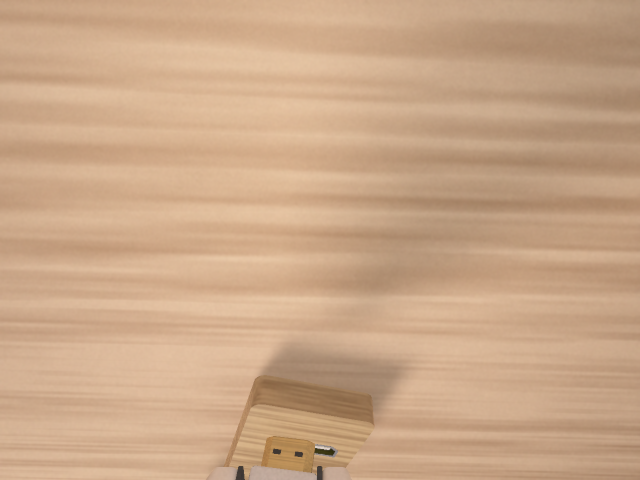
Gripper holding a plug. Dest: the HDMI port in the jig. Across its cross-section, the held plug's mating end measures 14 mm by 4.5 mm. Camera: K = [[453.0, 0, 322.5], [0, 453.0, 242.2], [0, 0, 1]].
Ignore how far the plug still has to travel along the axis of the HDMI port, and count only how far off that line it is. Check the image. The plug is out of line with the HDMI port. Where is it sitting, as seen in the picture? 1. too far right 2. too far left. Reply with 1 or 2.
2

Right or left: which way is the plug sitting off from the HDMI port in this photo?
left

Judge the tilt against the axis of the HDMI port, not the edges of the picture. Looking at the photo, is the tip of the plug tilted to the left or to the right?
To the right.

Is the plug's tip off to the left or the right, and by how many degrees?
The right, 6°

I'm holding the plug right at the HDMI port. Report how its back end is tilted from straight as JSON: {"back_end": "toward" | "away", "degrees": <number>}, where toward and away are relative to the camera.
{"back_end": "away", "degrees": 4}

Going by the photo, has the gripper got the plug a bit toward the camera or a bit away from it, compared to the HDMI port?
A bit toward the camera, 23.4 mm.

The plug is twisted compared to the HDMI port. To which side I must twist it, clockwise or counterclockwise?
Clockwise

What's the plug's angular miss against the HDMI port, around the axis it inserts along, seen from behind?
17 degrees counterclockwise

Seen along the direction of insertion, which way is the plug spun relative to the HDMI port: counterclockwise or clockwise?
It's spun counterclockwise.
